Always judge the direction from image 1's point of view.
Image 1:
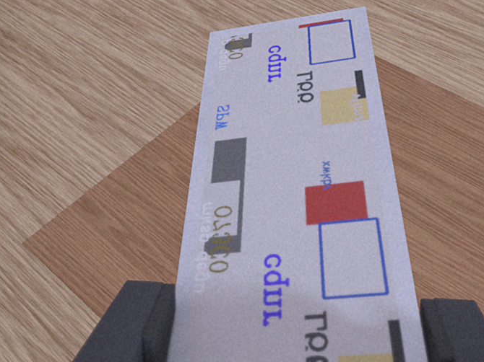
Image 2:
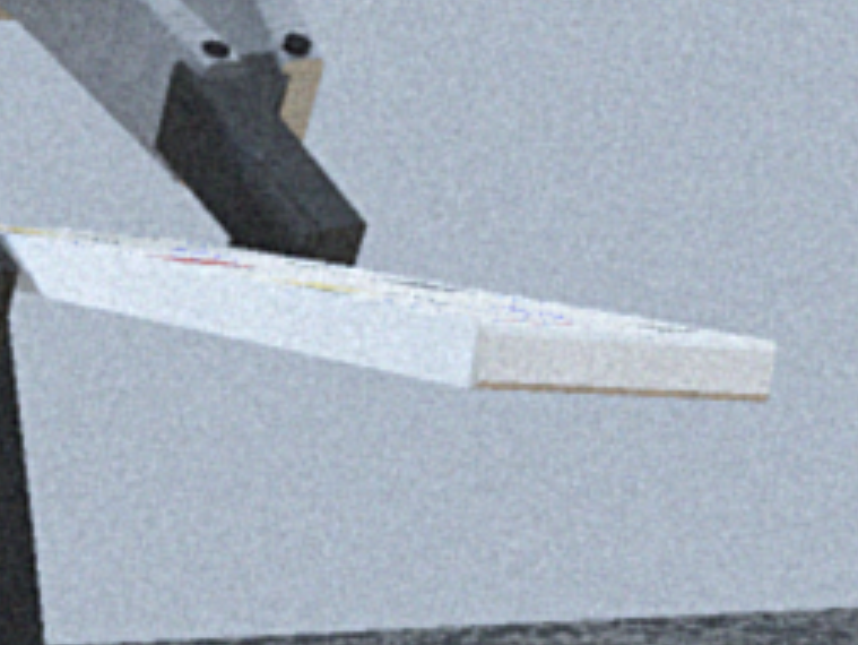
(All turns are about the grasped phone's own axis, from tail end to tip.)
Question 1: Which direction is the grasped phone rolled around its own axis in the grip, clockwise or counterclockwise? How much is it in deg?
10.1° counterclockwise
